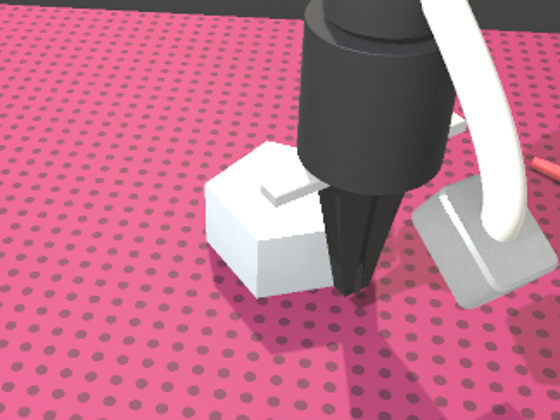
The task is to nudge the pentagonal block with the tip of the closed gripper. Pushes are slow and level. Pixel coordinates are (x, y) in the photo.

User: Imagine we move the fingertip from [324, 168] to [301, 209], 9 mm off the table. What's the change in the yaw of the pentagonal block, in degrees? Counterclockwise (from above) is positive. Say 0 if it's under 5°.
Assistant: 0
